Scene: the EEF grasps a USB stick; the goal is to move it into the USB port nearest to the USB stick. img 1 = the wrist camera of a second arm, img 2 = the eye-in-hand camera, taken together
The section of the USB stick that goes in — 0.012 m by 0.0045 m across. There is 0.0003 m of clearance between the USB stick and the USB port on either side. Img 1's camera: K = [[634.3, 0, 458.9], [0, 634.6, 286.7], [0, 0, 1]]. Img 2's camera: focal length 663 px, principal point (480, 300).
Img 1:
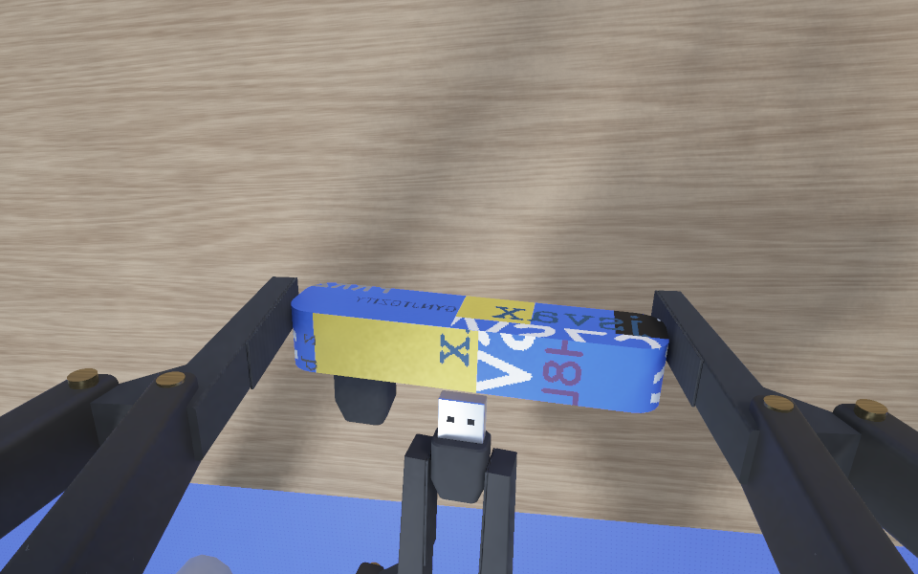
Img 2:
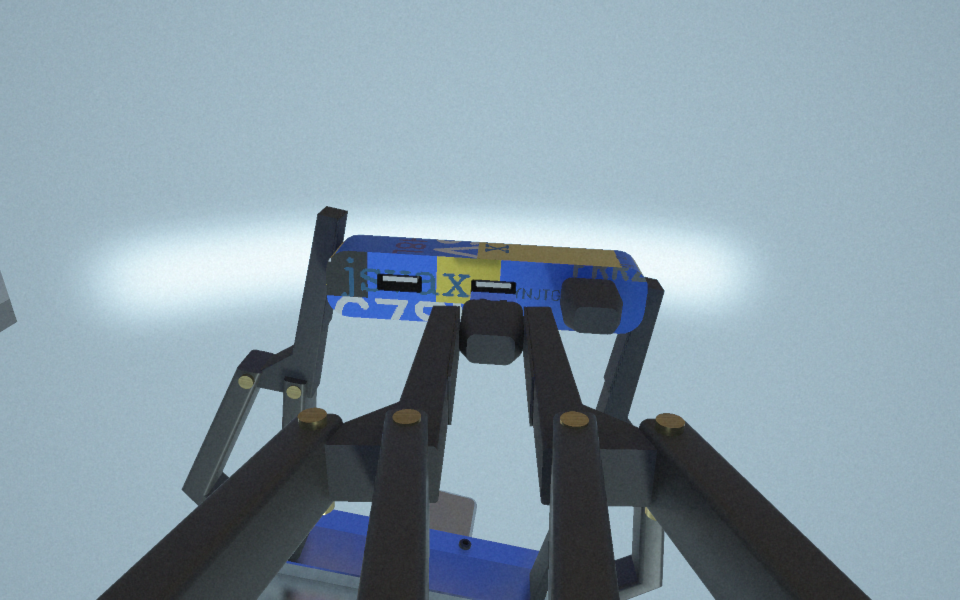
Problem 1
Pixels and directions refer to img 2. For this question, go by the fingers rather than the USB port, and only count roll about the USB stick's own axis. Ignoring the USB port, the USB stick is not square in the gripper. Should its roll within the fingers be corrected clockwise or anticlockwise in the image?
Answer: Anticlockwise
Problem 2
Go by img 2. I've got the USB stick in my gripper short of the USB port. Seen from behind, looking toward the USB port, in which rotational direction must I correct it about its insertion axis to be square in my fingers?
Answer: Counter-clockwise
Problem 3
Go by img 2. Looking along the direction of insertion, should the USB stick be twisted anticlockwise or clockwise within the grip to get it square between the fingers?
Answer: anticlockwise
